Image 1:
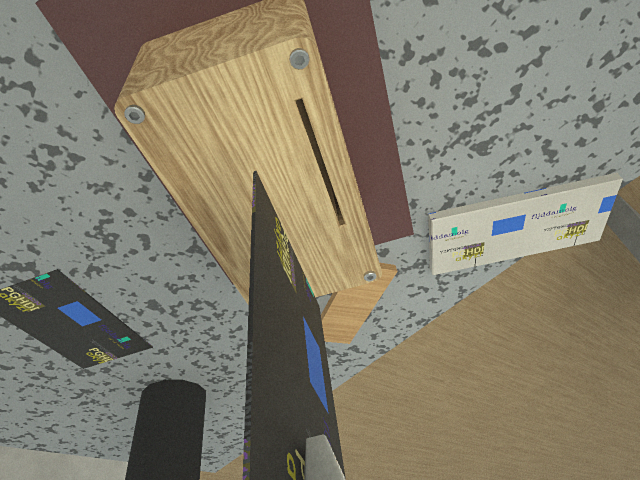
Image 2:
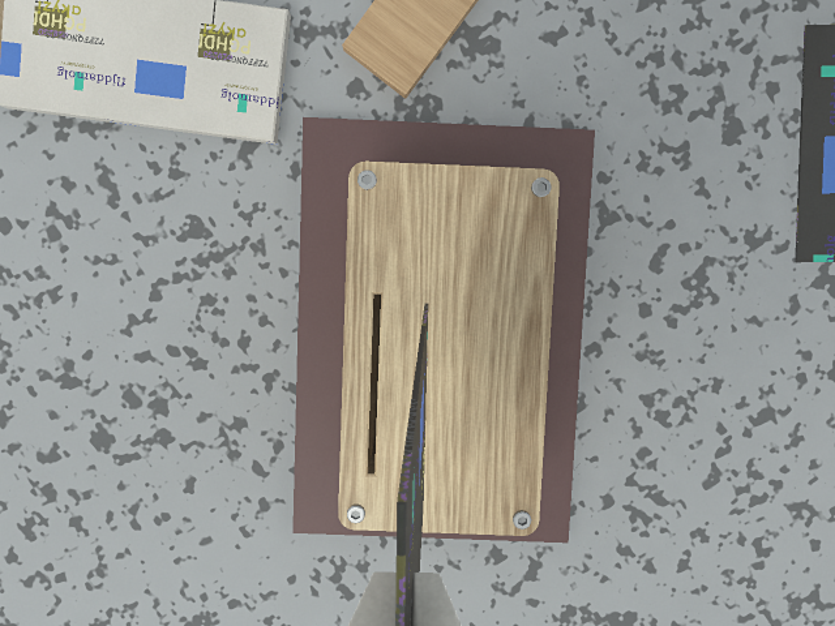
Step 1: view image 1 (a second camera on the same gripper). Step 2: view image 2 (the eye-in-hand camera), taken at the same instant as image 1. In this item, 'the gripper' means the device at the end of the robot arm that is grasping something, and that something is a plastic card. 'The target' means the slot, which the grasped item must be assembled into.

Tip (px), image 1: [290, 246]
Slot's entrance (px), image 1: [323, 171]
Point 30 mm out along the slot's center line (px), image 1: [335, 230]
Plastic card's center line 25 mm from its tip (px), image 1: [295, 303]
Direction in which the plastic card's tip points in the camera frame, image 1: [-0.11, -0.57, 0.81]
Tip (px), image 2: [424, 408]
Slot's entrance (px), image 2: [374, 385]
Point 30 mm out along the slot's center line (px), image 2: [365, 410]
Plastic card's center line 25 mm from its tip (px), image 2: [420, 456]
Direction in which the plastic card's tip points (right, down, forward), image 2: [0.04, -0.24, 0.97]
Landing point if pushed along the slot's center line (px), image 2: [422, 383]
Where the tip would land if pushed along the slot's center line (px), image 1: [284, 185]
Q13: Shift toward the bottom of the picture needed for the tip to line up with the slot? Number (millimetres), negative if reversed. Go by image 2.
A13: +0.5
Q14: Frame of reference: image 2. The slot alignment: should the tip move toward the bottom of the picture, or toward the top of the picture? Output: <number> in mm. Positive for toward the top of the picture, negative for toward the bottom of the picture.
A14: -0.5
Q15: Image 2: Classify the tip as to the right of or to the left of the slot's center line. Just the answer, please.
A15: Right
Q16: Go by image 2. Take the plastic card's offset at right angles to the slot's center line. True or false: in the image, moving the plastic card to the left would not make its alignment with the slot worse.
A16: True
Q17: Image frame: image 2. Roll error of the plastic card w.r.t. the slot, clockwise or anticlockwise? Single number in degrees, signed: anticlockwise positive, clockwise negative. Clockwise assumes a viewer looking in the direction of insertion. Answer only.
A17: +1
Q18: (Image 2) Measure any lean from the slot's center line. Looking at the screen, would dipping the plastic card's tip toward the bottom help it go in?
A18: Yes
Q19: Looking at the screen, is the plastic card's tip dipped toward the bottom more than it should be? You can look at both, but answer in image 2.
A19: No
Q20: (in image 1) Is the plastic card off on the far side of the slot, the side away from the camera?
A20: Yes
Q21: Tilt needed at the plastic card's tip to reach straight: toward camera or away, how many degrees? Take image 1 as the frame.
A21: Toward, 9°
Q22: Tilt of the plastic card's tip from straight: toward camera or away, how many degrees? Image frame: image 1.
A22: Away, 9°
